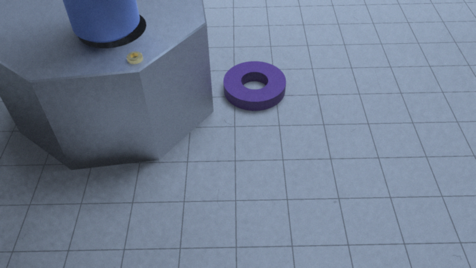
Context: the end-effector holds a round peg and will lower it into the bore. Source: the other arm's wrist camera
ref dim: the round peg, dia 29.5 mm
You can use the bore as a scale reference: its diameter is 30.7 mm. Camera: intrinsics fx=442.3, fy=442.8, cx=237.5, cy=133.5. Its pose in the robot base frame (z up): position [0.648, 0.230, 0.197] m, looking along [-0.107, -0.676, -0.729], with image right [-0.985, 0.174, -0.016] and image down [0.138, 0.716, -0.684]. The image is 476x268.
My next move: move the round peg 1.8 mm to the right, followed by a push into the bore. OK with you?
Yes. It's already straight, so go ahead.
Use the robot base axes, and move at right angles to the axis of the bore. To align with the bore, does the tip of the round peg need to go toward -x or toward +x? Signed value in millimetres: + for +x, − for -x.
-1.8
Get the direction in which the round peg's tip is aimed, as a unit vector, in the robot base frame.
[0.00, 0.00, -1.00]
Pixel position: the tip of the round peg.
[107, 25]
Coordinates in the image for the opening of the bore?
[112, 28]
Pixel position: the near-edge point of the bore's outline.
[117, 47]
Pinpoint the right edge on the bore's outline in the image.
[145, 21]
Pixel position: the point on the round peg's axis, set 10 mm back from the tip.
[102, 5]
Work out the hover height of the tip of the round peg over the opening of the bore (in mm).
1.4
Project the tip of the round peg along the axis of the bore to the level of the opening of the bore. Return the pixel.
[108, 28]
